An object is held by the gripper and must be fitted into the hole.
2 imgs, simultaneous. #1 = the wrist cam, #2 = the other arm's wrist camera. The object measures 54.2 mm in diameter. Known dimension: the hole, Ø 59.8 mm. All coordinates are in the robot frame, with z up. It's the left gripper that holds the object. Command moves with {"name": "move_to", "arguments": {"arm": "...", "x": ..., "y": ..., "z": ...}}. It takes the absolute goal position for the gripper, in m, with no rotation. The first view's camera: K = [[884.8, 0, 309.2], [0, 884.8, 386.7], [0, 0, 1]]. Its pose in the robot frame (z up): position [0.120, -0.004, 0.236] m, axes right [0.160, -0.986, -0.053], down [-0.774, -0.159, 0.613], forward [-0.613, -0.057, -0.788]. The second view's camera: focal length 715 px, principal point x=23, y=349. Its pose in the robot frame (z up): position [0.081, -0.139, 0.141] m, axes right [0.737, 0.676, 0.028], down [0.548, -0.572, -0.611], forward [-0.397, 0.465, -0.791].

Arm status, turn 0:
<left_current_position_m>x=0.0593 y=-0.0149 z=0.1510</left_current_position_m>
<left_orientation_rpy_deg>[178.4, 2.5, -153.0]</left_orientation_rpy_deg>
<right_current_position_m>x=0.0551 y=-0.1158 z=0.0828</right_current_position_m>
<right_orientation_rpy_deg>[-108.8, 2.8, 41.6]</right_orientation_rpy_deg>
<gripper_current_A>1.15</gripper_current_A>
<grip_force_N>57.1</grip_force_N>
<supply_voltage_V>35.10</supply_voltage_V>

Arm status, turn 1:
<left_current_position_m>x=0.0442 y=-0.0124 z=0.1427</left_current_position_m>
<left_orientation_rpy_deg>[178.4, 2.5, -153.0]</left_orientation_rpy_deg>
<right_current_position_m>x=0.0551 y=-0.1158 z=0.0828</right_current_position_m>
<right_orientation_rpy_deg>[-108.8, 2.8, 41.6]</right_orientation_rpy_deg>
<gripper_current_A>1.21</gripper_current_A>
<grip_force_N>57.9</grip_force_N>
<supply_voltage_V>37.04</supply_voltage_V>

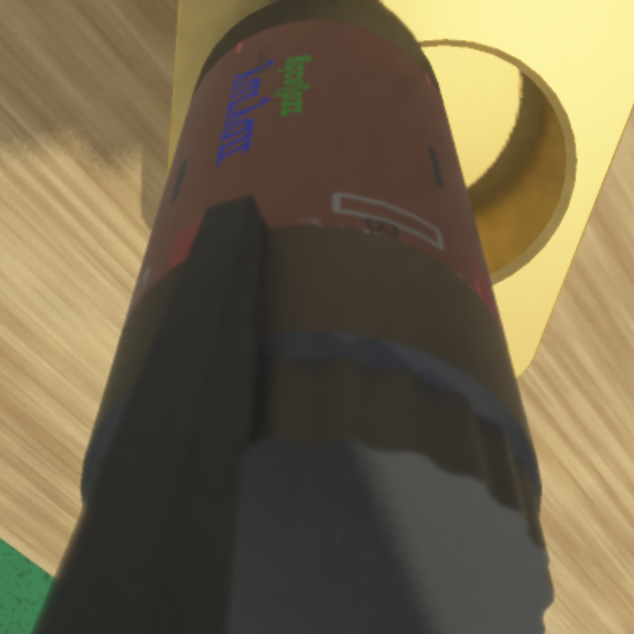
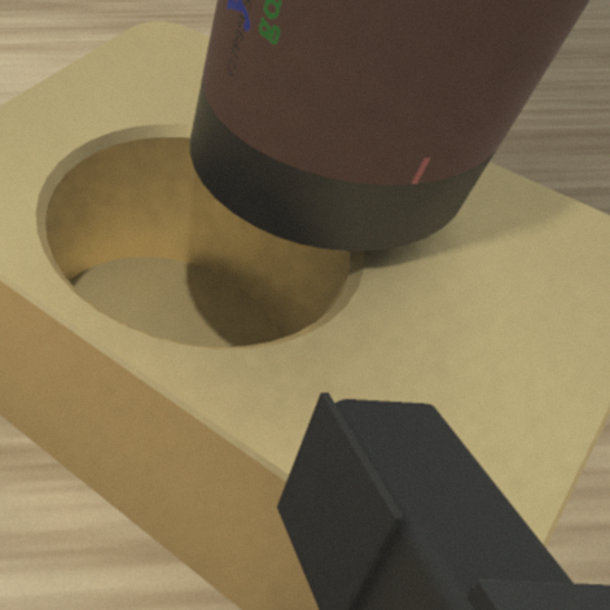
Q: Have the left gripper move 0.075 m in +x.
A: {"name": "move_to", "arguments": {"arm": "left", "x": 0.1192, "y": -0.0124, "z": 0.1427}}

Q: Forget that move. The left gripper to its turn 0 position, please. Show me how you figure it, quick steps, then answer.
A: Now at x=0.0442 y=-0.0124 z=0.1427
Move by x=0.0151 y=-0.0025 z=0.0083
x: 0.0442 + 0.0151 = 0.0593
y: -0.0124 - 0.0025 = -0.0149
z: 0.1427 + 0.0083 = 0.1510
So: {"name": "move_to", "arguments": {"arm": "left", "x": 0.0593, "y": -0.0149, "z": 0.1510}}

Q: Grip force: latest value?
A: 57.9 N
